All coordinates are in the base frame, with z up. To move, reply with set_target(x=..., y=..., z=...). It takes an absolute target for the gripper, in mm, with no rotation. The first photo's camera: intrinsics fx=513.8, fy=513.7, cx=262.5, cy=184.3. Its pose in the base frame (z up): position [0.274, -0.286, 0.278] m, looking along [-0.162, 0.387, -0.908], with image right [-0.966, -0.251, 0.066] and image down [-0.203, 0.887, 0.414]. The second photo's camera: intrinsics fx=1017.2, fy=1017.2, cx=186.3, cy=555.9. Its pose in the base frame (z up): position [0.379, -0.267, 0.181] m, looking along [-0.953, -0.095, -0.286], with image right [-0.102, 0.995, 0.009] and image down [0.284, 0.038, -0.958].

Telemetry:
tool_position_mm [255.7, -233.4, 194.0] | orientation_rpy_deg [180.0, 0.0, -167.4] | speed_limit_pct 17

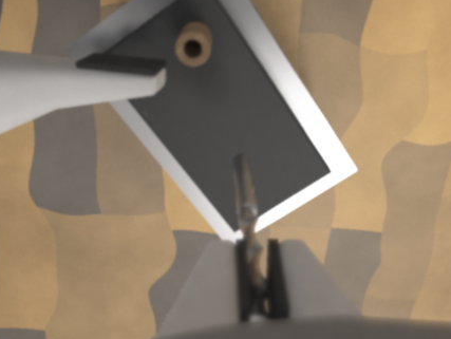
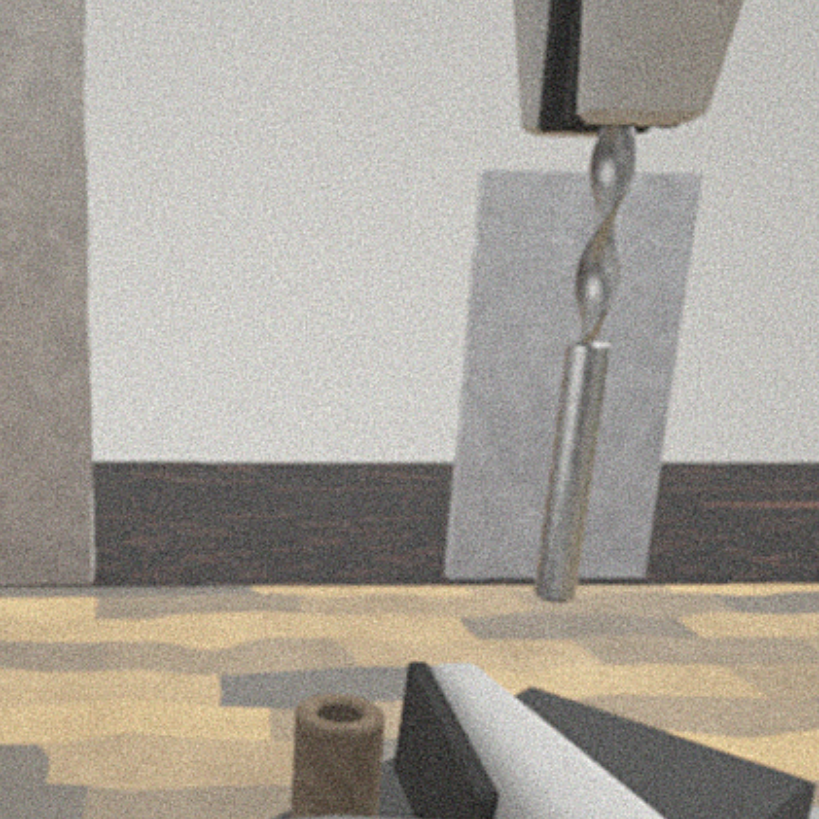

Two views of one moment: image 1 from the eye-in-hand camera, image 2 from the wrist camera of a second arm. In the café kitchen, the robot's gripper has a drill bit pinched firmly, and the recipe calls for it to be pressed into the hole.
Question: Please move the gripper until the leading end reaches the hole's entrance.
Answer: set_target(x=275.6, y=-259.8, z=186.7)

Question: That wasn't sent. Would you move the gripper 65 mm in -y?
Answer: set_target(x=255.7, y=-298.4, z=194.0)
